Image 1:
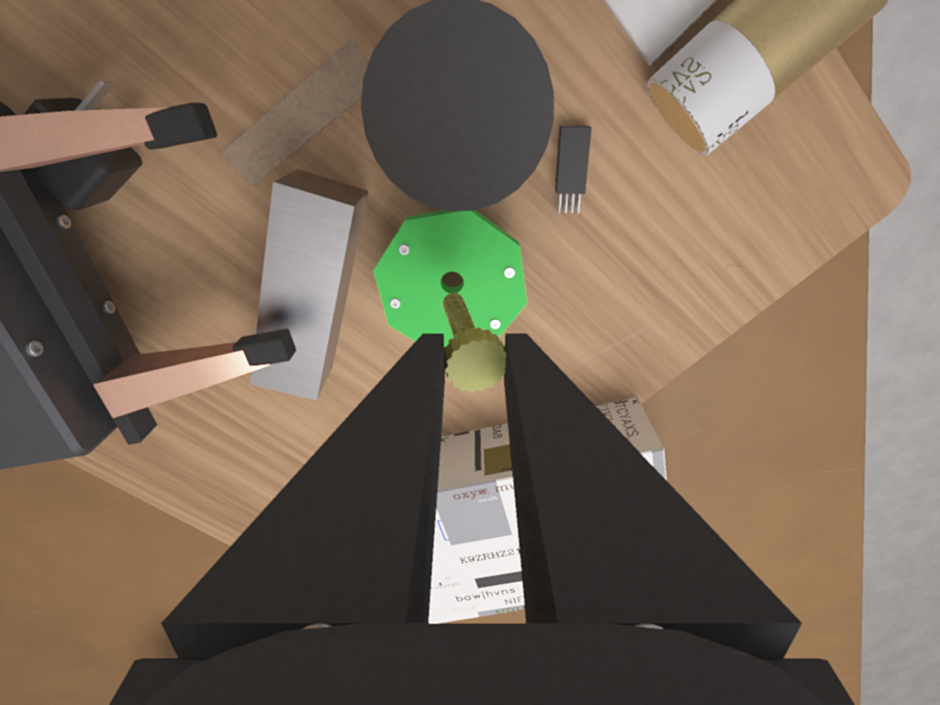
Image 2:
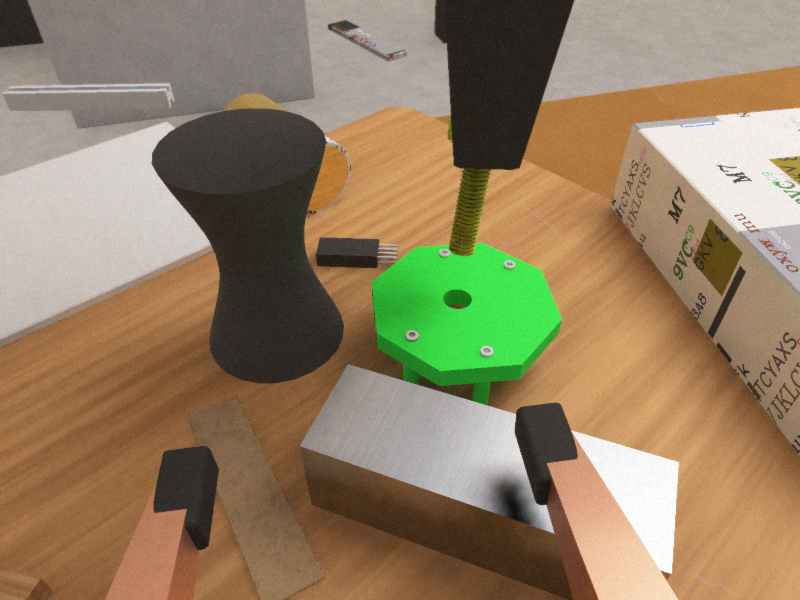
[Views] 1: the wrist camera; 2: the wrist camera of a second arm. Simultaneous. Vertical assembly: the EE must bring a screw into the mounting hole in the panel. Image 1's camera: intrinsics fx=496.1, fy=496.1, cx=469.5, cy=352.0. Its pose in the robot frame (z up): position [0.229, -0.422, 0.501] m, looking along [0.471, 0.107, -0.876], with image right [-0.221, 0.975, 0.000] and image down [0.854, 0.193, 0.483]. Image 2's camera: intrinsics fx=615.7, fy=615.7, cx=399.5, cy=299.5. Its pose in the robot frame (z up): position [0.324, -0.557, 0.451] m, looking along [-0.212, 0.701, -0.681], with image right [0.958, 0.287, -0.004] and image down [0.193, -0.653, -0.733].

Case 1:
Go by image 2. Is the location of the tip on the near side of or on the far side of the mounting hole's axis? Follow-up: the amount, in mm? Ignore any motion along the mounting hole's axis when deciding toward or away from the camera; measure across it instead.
1 mm to the far side

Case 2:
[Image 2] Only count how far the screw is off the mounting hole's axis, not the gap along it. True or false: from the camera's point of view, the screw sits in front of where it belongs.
False
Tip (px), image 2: (461, 250)
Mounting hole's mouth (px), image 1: (452, 282)
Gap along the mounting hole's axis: 19 mm
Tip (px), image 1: (452, 301)
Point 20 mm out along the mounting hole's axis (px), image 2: (461, 249)
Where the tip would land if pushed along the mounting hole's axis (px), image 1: (454, 282)
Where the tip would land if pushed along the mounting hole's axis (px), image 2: (457, 297)
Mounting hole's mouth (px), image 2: (457, 298)
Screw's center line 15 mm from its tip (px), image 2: (470, 204)

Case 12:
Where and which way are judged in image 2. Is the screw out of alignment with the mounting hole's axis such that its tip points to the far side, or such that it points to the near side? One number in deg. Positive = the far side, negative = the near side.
-13

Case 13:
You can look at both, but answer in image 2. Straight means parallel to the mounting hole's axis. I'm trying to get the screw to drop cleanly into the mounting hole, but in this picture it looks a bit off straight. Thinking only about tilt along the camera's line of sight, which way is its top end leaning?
Away from the camera

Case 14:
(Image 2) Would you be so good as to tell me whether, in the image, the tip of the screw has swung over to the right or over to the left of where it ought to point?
It has swung 5° over to the left.
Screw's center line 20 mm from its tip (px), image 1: (464, 331)

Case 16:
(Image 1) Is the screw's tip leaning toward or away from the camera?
It's leaning toward the camera.

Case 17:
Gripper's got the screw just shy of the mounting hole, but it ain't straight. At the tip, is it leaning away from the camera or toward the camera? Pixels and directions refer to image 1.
Toward

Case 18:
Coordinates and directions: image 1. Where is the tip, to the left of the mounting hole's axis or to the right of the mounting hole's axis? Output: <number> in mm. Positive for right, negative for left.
1

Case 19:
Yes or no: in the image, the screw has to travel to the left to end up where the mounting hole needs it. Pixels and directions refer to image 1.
Yes
